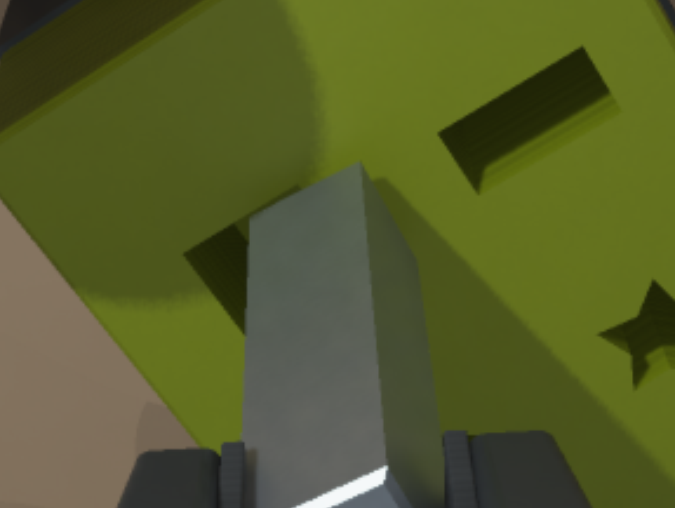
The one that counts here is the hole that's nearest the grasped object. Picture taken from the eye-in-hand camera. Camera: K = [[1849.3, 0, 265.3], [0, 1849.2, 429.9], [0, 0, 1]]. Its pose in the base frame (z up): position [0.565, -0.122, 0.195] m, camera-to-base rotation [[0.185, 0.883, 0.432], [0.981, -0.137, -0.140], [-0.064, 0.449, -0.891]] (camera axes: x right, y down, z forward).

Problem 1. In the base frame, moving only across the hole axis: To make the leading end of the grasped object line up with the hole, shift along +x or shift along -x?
+x
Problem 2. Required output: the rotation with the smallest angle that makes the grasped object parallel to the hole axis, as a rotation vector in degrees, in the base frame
[0, 0, 0]
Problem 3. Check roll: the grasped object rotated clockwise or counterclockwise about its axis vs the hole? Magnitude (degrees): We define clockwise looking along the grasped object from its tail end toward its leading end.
clockwise, 5°
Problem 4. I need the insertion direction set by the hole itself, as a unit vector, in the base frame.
[-0.09, -0.04, -0.99]
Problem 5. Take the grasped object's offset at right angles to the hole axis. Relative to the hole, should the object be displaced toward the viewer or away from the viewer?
Away from the viewer
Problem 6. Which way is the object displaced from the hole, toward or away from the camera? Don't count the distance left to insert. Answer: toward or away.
toward
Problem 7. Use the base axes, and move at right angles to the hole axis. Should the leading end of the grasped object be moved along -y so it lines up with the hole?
yes
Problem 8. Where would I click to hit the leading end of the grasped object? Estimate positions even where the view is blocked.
(333, 235)
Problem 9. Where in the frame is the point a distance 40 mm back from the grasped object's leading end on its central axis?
(345, 450)
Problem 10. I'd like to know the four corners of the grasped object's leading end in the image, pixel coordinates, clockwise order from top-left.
(259, 216), (356, 166), (407, 254), (311, 301)
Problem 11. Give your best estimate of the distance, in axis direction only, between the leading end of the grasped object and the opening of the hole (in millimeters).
1.9 mm
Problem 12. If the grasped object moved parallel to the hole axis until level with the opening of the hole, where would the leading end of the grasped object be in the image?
(333, 227)
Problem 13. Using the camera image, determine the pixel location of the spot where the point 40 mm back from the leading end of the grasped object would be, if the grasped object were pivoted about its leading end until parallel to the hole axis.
(345, 450)
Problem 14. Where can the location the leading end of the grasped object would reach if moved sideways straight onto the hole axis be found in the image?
(277, 280)
